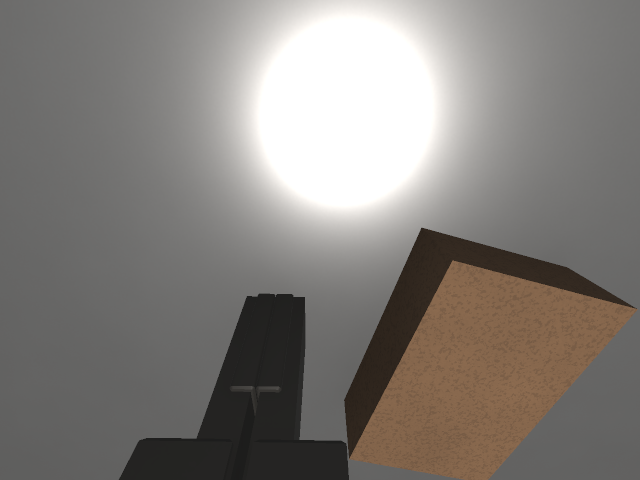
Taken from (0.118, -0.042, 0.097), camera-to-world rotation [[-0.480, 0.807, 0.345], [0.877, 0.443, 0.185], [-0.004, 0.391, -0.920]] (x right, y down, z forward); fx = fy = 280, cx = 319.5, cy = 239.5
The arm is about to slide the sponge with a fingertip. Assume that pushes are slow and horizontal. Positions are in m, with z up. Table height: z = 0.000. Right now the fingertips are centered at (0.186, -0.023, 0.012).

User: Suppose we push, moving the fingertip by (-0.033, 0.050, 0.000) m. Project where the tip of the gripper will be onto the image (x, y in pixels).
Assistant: (439, 309)

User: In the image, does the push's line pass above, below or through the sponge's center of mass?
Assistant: Above it

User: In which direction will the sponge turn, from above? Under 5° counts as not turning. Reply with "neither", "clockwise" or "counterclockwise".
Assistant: clockwise

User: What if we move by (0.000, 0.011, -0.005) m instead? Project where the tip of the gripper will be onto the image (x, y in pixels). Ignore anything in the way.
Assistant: (305, 323)

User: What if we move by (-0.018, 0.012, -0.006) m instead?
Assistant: (329, 288)

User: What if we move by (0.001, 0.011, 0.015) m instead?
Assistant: (298, 364)
